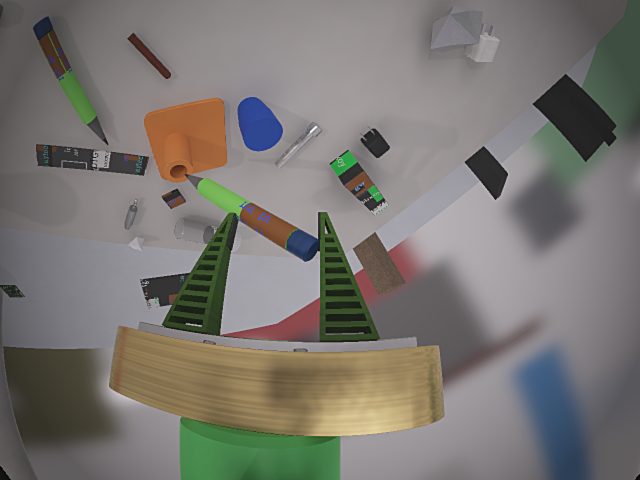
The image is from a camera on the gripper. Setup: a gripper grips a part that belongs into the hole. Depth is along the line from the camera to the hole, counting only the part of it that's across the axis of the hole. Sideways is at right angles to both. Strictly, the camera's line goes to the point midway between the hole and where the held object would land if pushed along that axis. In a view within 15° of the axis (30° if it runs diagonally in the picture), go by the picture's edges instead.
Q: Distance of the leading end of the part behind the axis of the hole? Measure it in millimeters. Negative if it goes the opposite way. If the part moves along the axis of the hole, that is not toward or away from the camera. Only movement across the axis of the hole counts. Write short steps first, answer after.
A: Leading end at (185, 174), hole at (178, 171)
Gap along the axis ≈ 7.0 mm
Pushed straight in, it lands at (184, 168)
Its miss has a component of 2.4 px toward the viewer
Scale that way ≈ 0.97 px/mm
Offset = 2.4 / 0.97 = 2.5 mm
=> -2.5

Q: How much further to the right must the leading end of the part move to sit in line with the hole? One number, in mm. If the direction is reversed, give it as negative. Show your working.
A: Leading end at (185, 174), hole at (178, 171)
Gap along the axis ≈ 7.0 mm
Pushed straight in, it lands at (184, 168)
Its miss has a component of 6.2 px to the right
Scale that way ≈ 1.26 px/mm
Offset = 6.2 / 1.26 = 4.9 mm
=> -4.9

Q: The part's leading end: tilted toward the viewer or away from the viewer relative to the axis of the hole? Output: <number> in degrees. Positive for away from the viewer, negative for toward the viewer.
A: 20

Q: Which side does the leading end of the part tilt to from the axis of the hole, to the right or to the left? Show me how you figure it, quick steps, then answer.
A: Leading end at (185, 174)
50 mm back along its center line: (223, 198)
If it were straight, that would be at (194, 228)
The difference has a component of 32.9 px to the right
At about 1.58 px/mm, that's 32.9 / 1.58 = 20.8 mm
Its tail end leans asin(20.8 / 50) = 25° that way, so its leading end points to the left
=> Left
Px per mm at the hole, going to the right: 1.3
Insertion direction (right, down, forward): [-0.43, -0.80, 0.41]
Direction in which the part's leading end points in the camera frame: [-0.82, -0.43, 0.38]
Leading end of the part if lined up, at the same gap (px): (179, 178)
